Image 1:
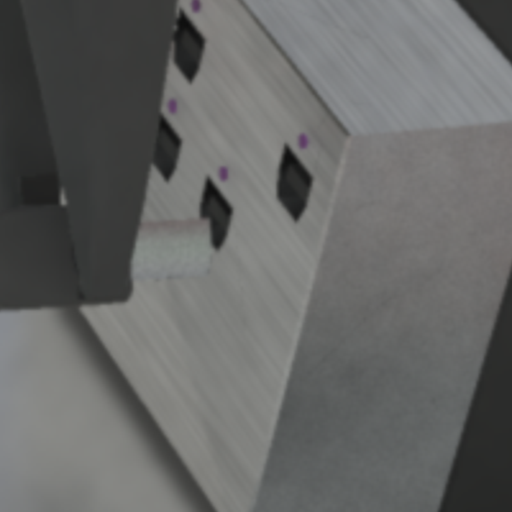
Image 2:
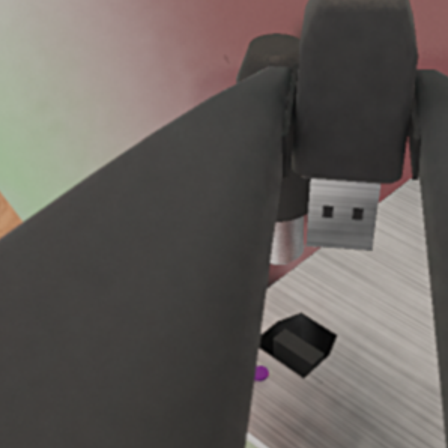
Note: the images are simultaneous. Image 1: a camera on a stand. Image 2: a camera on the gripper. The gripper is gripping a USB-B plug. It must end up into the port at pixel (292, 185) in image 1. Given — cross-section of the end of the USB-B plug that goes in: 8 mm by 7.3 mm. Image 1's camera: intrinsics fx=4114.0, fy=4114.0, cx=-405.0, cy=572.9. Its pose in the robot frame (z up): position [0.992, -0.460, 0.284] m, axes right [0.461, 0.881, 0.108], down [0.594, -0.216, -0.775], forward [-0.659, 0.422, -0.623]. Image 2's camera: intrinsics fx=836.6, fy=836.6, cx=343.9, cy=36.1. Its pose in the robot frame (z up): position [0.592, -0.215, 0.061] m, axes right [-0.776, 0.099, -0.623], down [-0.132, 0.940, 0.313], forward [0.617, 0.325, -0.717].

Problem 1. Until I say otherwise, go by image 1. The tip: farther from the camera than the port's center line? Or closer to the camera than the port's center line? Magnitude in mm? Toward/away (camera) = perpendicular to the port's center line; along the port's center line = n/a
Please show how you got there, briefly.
Image 1: tip at [199, 248], port at [292, 185]
Image 2: tip at [339, 230], port at [298, 341]
Let g be the gap along the axis, d the offset away from image 1's camera, and s the offset downward in image 1
s ≈ 6.9 mm
In image 1 it looks 12.4 mm out along the axis: 0.88 g + 0.47 d = 12.4
In image 2 it looks 4.9 mm across the axis (right is positive): 1.0 d + 0.07 s = 4.9
Solving: g = 11.7 mm, d = 4.4 mm
So: 4.4 mm farther
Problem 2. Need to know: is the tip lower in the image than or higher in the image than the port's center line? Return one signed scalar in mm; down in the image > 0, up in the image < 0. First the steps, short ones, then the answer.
Tip at [199, 248], port at [292, 185]
Gap along the axis ≈ 11.8 mm
Pushed straight in, it lands at [281, 240]
Its miss has a component of 53.7 px down in the image
Scale that way ≈ 7.76 px/mm
Offset = 53.7 / 7.76 = 6.9 mm
So: 6.9
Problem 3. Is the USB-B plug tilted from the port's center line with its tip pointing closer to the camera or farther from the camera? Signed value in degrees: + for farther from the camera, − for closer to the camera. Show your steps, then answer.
Tip at [199, 248]
20 mm back along its center line: [54, 256]
If it were straight, that would be at [58, 262]
The difference has a component of 3.0 px farther from the camera
At about 3.27 px/mm, that's 3.0 / 3.27 = 0.9 mm
Its tail end leans asin(0.9 / 20) = 3° that way, so its tip points closer to the camera
So: -3
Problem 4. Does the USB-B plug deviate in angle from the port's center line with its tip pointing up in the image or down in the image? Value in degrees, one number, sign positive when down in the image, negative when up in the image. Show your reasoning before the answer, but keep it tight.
Tip at [199, 248]
20 mm back along its center line: [54, 256]
If it were straight, that would be at [58, 262]
The difference has a component of 5.4 px up in the image
At about 7.86 px/mm, that's 5.4 / 7.86 = 0.7 mm
Its tail end leans asin(0.7 / 20) = 2° that way, so its tip points down in the image
So: 2
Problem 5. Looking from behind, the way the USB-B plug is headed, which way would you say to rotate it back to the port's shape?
Clockwise.
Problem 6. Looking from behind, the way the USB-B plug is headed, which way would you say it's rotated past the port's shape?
Counterclockwise.
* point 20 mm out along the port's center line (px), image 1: [152, 198]
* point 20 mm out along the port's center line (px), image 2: [300, 208]
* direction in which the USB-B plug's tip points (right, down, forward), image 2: [-0.08, 0.89, 0.46]
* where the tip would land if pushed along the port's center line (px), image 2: [336, 303]
